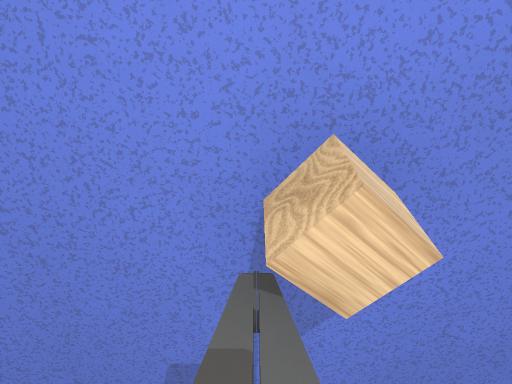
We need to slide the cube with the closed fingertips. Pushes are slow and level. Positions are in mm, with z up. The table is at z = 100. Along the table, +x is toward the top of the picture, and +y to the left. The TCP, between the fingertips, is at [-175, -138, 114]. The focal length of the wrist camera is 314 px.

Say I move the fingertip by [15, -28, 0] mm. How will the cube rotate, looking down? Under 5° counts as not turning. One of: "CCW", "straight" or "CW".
CCW

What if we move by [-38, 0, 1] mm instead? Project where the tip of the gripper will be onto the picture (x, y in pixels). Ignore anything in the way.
[256, 346]

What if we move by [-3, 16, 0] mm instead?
[214, 287]

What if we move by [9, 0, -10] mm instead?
[256, 248]

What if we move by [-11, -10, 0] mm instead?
[281, 302]

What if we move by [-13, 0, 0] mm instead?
[256, 306]
